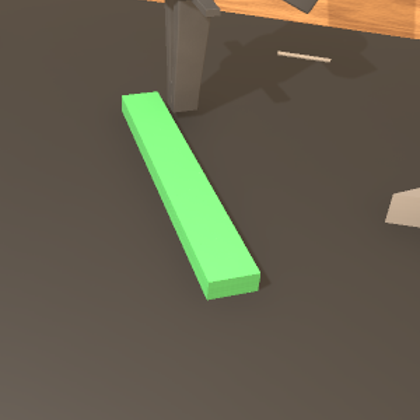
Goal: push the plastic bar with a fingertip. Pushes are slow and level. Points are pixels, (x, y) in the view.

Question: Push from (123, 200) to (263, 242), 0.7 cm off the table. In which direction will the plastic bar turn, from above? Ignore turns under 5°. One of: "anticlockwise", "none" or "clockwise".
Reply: anticlockwise

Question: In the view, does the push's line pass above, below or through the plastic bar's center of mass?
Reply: Below it
